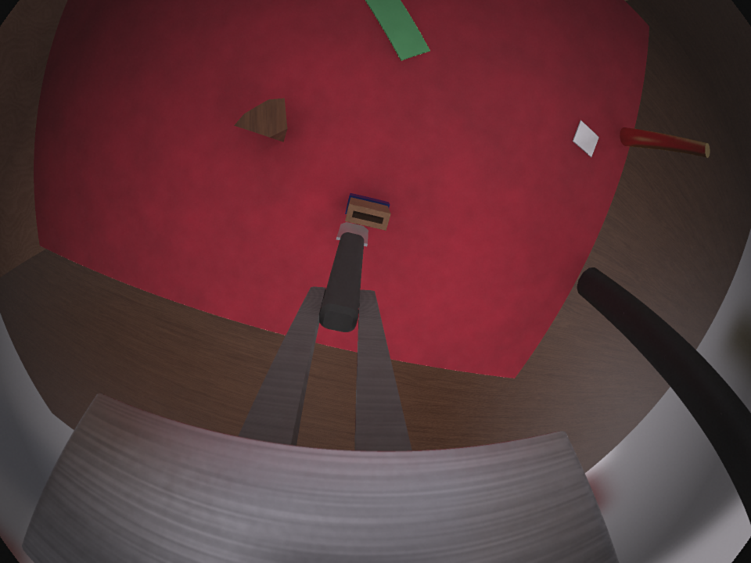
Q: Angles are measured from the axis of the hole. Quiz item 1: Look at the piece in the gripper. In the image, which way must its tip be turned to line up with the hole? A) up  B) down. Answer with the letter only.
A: B

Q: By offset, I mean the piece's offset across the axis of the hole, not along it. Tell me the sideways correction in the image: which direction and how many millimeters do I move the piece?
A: Right, 9.6 mm

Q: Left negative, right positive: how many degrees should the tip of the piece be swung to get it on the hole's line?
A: -2°

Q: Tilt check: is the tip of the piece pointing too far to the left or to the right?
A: right

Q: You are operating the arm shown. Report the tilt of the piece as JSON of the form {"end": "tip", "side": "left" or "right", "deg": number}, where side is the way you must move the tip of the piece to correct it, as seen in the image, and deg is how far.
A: {"end": "tip", "side": "left", "deg": 2}

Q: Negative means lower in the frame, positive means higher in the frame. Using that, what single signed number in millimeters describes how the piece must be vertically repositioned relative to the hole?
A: +4.6 mm

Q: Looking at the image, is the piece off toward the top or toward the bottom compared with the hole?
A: It's off toward the bottom of the image.

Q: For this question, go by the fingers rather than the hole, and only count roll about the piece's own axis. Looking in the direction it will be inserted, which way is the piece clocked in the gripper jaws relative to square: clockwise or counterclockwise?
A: Clockwise

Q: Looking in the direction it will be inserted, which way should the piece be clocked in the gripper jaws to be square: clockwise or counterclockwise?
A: Counterclockwise

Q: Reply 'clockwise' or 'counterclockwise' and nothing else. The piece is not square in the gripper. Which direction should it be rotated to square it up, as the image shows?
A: counterclockwise
